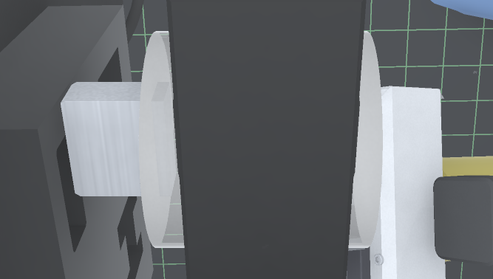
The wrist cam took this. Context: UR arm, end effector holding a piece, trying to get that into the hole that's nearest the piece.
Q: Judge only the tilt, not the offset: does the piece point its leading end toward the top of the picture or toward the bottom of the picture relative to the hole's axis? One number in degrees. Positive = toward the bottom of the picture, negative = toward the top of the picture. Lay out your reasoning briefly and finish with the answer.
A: Leading end at (73,139)
50 mm back along its center line: (266,139)
If it were straight, that would be at (266,136)
The difference has a component of 3.1 px toward the bottom of the picture
At about 3.86 px/mm, that's 3.1 / 3.86 = 0.8 mm
Its tail end leans asin(0.8 / 50) = 1° that way, so its leading end points toward the top of the picture
=> -1
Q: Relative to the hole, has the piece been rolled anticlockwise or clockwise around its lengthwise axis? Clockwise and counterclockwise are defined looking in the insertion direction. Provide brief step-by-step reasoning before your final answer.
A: Across its leading end, its midline runs from (66,93) to (80,182)
Matched to the hole, that would run from (66,92) to (79,183)
So it's rolled about 2° anticlockwise
=> Anticlockwise
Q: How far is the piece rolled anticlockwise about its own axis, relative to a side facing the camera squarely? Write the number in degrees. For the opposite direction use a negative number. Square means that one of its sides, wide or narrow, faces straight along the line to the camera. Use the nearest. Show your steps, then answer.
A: Across its leading end, its midline runs from (66,93) to (80,182)
Square to the camera, that would run from (73,88) to (73,190)
So it's rolled about 29° anticlockwise
=> 29
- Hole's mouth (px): (72,190)
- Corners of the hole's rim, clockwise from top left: (70,125), (86,224), (73,254), (55,151)
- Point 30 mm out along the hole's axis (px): (188,188)
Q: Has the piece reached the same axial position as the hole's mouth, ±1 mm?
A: Yes
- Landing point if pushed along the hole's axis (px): (71,139)
